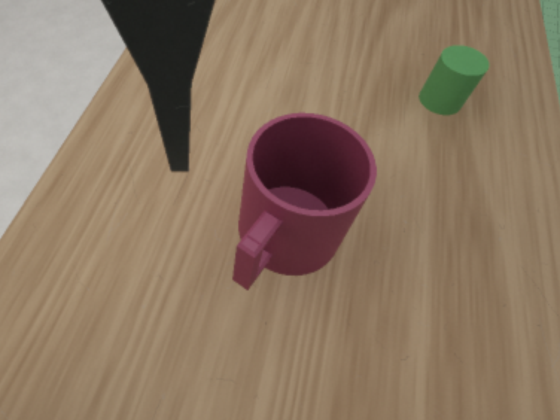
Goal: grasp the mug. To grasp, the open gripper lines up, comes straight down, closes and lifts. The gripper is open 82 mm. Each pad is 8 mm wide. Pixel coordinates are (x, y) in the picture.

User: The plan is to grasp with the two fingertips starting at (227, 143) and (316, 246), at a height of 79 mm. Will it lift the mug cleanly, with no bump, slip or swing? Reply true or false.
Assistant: false
